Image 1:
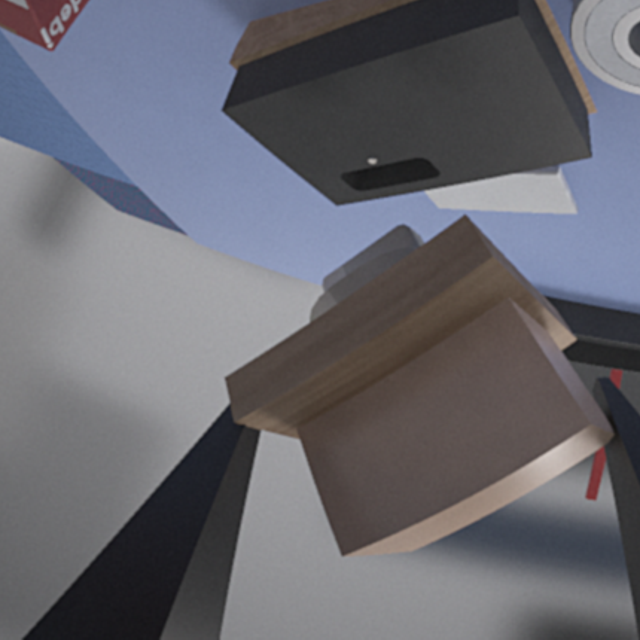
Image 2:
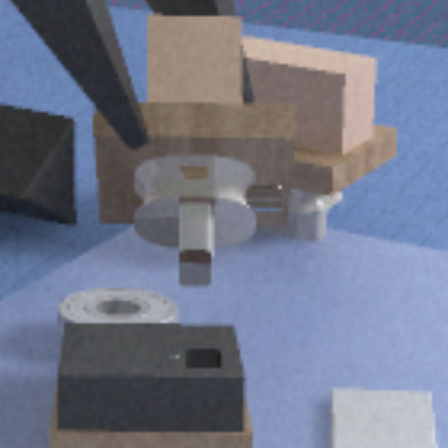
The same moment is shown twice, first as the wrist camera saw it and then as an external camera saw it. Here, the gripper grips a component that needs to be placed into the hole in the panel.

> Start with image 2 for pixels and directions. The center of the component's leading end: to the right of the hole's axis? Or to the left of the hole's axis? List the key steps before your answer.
Leading end at (195, 268), hole at (203, 358)
Gap along the axis ≈ 25.8 mm
Pushed straight in, it lands at (194, 358)
Its miss has a component of 8.9 px to the left
Scale that way ≈ 3.53 px/mm
Offset = 8.9 / 3.53 = 2.5 mm
Final answer: left
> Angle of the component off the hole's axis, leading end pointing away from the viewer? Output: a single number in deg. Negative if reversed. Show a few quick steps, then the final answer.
If it were straight, the component would be seen about 81° from end-on
It's seen about 113° from end-on
Its back end leans 113 - 81 = 32° away from the viewer, so its leading end points toward the viewer
Final answer: -32
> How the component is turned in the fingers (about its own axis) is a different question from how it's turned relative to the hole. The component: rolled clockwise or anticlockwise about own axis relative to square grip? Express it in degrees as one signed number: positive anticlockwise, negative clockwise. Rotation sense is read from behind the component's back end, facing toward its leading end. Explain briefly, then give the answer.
Across its leading end, its midline runs from (179, 268) to (210, 268)
Square in the fingers, that would run from (181, 271) to (208, 265)
So it's rolled about 30° anticlockwise
Final answer: 30
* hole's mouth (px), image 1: (388, 175)
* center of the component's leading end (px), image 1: (369, 259)
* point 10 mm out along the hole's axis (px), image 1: (383, 207)
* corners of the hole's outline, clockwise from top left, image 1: (335, 174), (425, 155), (444, 176), (356, 192)
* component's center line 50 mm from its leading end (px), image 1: (454, 437)
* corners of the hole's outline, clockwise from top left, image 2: (183, 348), (220, 349), (224, 368), (186, 368)
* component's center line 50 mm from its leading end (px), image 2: (194, 107)
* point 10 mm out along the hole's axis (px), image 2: (203, 323)
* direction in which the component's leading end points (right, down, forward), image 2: [0.04, 0.96, -0.28]
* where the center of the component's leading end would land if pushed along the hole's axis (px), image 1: (384, 170)
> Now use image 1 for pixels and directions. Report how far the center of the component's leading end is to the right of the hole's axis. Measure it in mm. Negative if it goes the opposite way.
-1.4
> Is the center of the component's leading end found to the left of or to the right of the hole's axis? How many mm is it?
left, 1.4 mm
